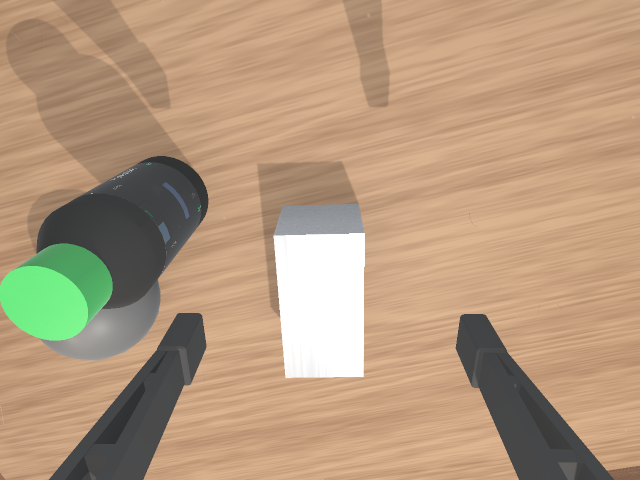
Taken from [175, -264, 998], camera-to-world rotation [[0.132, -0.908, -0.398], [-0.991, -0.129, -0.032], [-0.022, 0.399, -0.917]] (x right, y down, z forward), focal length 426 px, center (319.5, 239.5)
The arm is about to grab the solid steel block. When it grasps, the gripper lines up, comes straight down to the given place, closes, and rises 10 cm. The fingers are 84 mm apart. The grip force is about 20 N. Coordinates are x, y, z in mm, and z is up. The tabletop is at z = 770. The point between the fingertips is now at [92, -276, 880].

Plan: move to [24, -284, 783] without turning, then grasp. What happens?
It swings in the fingers, since they grip too far from its center of mass.
